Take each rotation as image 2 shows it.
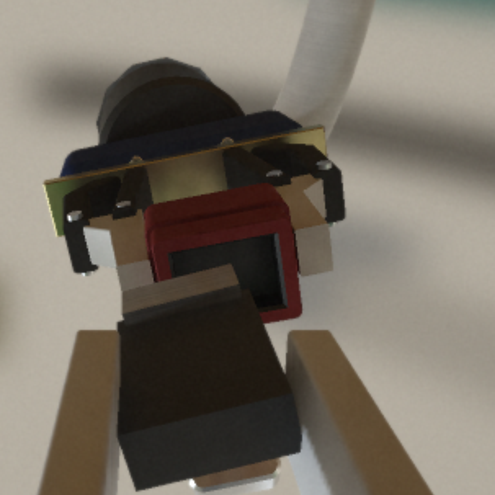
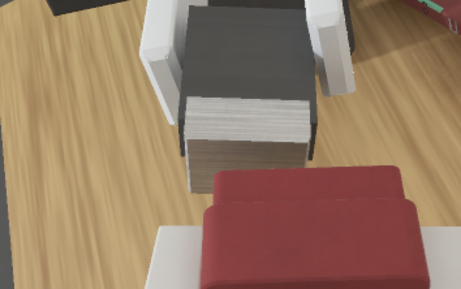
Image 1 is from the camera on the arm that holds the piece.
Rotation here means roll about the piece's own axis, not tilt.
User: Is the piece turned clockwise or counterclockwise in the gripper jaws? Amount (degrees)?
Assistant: Clockwise, 15°
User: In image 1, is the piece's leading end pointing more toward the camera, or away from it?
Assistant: Away
